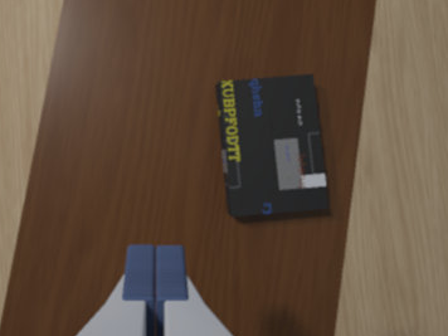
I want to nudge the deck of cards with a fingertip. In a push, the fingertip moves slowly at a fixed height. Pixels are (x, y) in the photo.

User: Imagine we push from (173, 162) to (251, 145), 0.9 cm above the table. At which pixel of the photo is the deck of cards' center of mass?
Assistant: (269, 144)

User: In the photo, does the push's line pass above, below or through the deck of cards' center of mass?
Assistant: Through it

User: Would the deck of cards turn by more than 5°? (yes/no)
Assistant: no
